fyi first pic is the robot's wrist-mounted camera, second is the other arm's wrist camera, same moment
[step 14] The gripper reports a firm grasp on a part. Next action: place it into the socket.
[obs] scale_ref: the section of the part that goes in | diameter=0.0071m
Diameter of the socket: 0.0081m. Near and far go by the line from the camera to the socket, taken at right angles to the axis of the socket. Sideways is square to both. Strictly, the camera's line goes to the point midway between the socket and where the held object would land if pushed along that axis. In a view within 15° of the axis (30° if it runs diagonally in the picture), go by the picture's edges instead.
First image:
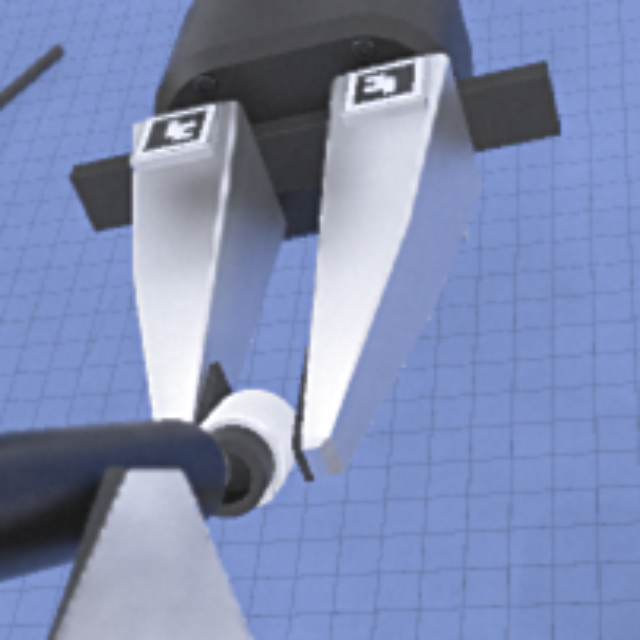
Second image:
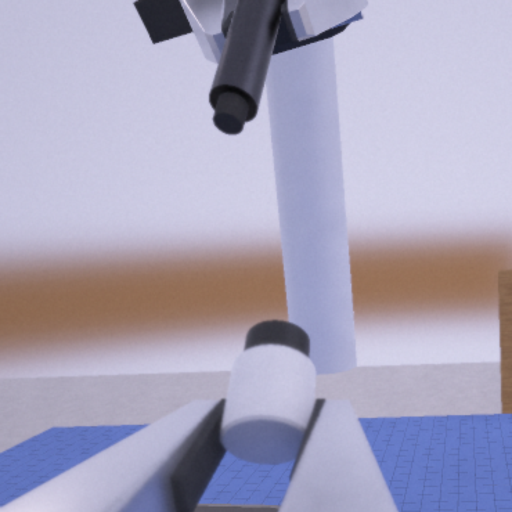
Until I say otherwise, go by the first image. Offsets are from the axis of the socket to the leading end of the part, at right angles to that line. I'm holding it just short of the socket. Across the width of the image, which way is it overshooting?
To the right.
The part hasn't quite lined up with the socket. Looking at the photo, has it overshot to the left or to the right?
It has overshot to the right.
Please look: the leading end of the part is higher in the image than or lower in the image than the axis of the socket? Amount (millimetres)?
higher, 18.7 mm
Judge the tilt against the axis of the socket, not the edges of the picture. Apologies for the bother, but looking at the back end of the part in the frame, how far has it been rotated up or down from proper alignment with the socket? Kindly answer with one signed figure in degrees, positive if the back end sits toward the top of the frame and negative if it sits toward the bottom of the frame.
+12.5°
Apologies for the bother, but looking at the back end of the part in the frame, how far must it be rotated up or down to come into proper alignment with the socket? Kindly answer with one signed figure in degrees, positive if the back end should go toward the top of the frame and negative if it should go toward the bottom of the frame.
-12.5°
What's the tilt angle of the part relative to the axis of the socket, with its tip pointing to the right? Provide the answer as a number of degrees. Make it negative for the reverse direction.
9.7
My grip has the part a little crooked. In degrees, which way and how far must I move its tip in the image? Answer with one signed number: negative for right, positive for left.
9.7°
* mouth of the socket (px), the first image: x=224, y=479
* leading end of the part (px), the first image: x=199, y=470
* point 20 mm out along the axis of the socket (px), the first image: x=191, y=524
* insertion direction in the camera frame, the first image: [0.13, -0.23, 0.96]
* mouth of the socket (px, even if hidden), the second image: x=278, y=340
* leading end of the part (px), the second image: x=227, y=124
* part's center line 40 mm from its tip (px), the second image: x=258, y=14
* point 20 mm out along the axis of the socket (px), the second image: x=286, y=272
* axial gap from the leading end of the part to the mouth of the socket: 55.1 mm
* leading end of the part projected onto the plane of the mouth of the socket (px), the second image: x=183, y=283
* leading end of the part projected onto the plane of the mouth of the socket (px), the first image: x=290, y=356
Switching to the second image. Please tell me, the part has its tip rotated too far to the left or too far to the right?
Too far to the left.
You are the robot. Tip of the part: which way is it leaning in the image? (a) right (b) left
b
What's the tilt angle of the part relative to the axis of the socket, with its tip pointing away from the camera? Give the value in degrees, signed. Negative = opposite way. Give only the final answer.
15.9
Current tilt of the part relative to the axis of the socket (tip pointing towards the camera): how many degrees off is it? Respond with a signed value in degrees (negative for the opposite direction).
-15.9
